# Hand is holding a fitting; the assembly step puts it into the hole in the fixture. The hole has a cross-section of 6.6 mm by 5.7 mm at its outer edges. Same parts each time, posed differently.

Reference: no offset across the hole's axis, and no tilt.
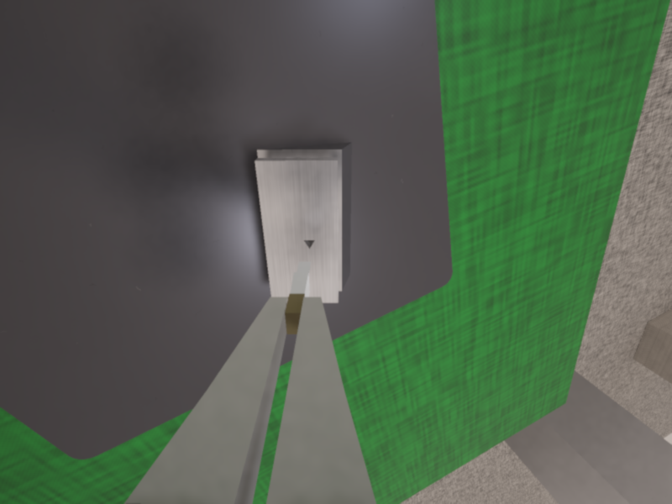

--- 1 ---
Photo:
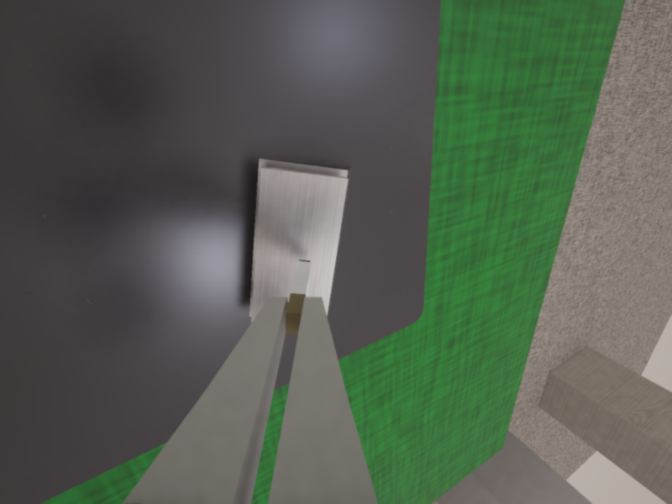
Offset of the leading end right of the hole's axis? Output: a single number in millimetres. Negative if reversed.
0.4
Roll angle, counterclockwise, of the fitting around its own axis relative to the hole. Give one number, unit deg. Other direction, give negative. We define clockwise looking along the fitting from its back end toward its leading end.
3.4
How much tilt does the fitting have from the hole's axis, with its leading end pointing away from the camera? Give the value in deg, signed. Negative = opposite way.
-6.2
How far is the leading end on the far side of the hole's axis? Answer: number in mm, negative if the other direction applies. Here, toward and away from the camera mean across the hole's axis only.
-2.4
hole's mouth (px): (304, 263)
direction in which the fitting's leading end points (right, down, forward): [0.01, -0.47, 0.88]

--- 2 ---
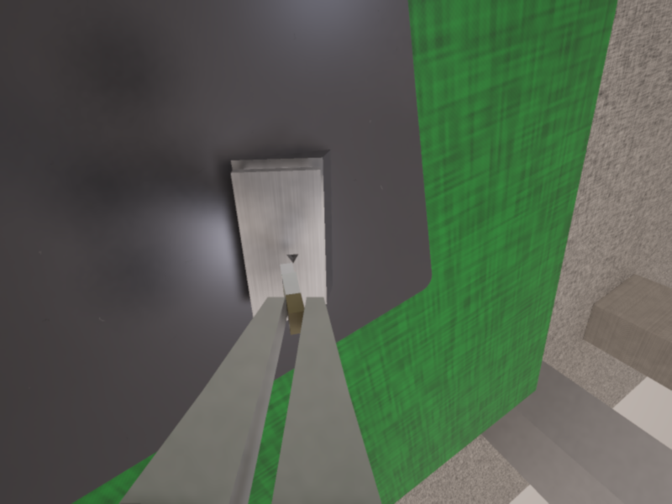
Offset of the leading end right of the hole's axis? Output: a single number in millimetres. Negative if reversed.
-3.1
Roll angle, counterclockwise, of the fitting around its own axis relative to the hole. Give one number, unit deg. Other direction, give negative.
0.0
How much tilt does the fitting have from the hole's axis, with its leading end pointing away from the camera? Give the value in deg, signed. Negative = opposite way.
1.1
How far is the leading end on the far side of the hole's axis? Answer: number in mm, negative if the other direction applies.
-0.9
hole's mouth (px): (292, 257)
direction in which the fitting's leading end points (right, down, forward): [-0.23, -0.45, 0.87]

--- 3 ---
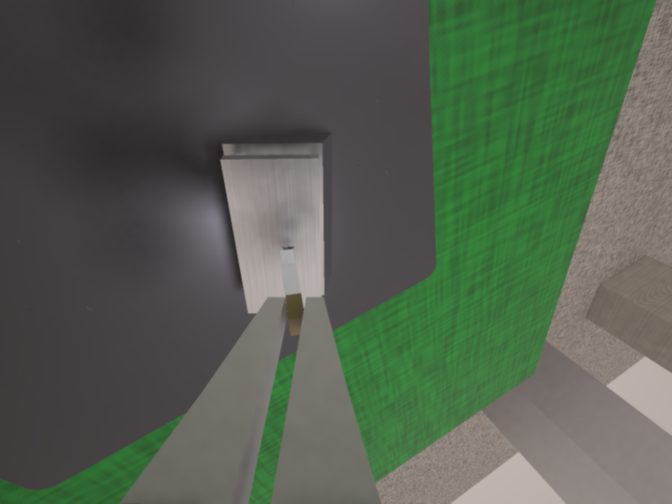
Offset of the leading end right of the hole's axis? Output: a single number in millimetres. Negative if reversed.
-0.5
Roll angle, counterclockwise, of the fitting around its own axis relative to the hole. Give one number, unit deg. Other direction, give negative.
0.9
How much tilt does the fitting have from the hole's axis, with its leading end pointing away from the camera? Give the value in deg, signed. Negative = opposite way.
-6.5
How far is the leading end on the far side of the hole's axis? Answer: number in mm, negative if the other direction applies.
-1.6
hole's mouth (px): (288, 249)
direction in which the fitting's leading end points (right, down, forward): [-0.20, -0.64, 0.74]

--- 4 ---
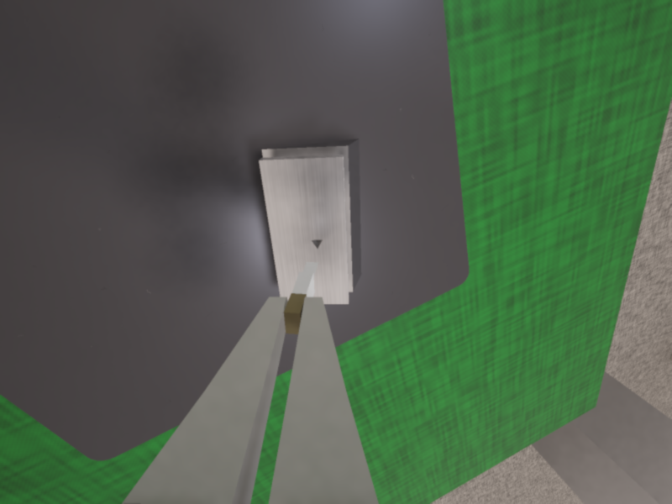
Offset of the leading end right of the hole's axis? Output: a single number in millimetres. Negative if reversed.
0.4
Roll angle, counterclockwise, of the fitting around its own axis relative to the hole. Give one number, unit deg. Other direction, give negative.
-2.5
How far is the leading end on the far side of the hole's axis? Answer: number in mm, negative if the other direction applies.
2.1
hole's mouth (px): (317, 243)
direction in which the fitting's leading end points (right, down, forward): [0.11, -0.47, 0.88]

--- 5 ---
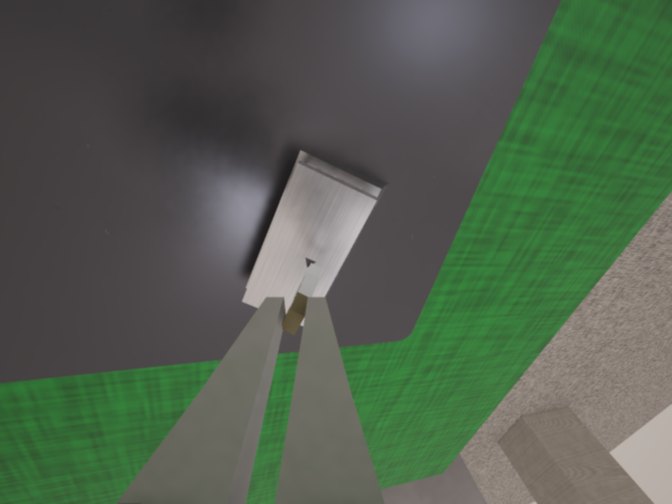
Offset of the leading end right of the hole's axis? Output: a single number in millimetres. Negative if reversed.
3.6
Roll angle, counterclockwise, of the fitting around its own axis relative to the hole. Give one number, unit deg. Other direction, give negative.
-1.5
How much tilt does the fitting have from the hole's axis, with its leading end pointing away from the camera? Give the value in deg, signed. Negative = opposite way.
0.6
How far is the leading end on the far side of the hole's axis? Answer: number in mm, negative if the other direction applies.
-3.6
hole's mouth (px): (309, 262)
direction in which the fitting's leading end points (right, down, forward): [0.14, -0.42, 0.90]

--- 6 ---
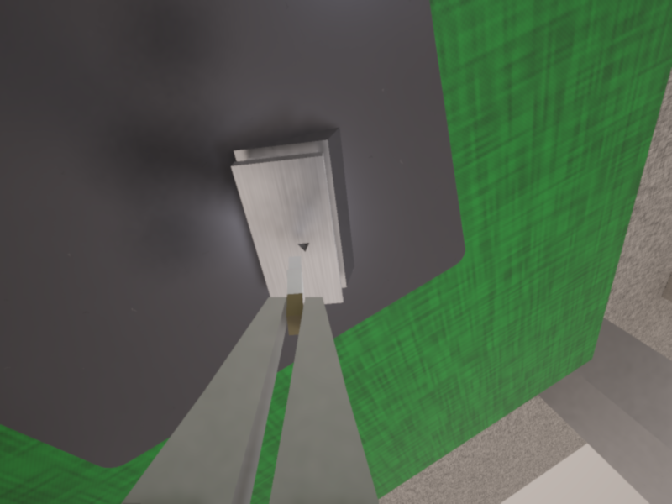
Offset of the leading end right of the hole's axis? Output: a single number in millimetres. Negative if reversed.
-3.4
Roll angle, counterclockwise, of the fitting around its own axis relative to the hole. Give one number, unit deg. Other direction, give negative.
-6.1
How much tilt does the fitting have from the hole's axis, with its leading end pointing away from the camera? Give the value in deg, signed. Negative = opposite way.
2.0
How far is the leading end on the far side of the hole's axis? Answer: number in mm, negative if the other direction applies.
1.2
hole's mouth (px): (303, 246)
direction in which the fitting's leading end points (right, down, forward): [-0.11, -0.55, 0.83]

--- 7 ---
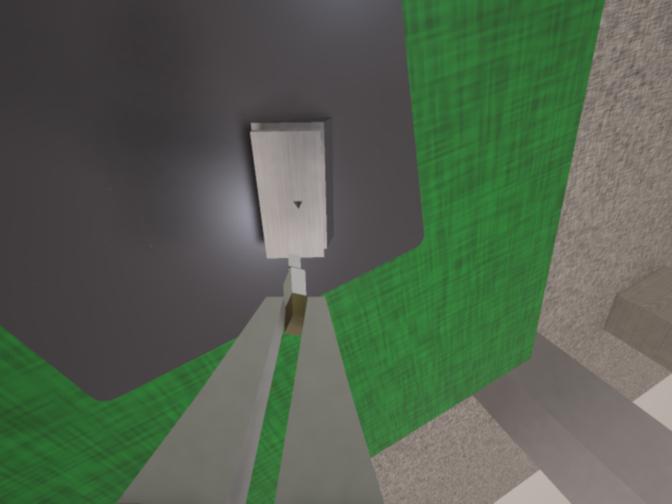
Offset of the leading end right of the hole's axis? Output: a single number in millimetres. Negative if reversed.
1.7
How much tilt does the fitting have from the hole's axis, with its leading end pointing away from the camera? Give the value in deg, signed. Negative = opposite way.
-4.2
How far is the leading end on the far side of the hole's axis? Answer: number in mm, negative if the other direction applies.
0.1
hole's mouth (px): (298, 203)
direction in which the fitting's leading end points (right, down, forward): [-0.14, -0.58, 0.80]
